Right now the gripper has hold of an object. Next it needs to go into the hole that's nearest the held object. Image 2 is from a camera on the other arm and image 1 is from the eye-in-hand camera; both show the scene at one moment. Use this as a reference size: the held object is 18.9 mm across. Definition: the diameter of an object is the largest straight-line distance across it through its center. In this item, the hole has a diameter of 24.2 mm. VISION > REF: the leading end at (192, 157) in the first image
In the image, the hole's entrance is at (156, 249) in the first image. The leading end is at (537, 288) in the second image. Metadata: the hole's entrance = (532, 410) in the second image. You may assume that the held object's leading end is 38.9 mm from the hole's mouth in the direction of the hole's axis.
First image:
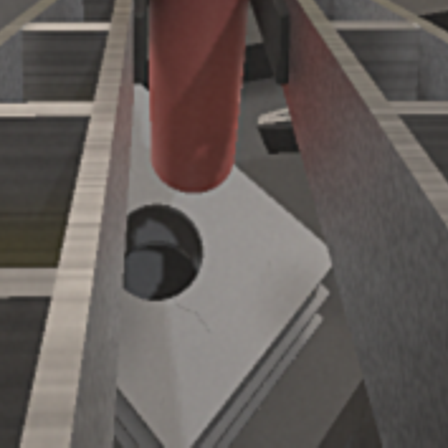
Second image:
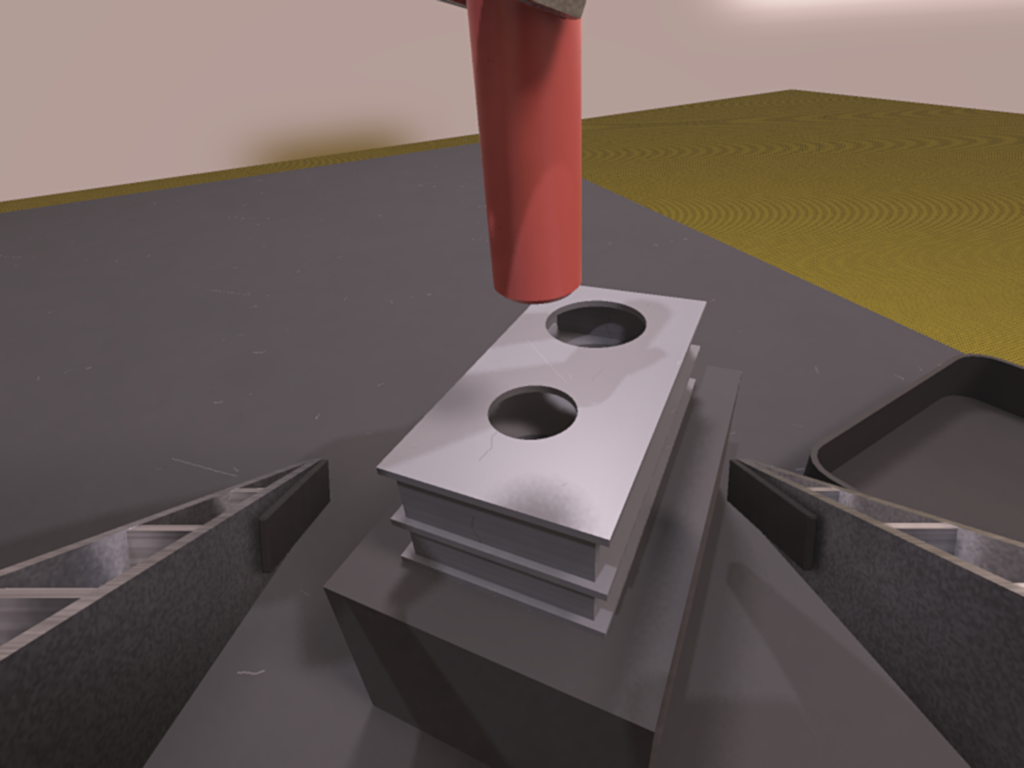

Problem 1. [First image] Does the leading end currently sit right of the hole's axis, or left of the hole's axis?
Right

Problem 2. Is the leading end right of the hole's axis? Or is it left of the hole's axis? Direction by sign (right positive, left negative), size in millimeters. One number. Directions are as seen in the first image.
+8
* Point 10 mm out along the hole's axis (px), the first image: (156, 228)
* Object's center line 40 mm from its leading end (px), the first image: (197, 34)
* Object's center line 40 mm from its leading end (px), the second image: (527, 78)
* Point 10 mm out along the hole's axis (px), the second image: (530, 379)
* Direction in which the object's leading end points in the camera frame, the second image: [0.07, 0.83, 0.56]
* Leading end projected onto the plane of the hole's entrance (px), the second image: (544, 428)
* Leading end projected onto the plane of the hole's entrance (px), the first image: (188, 249)
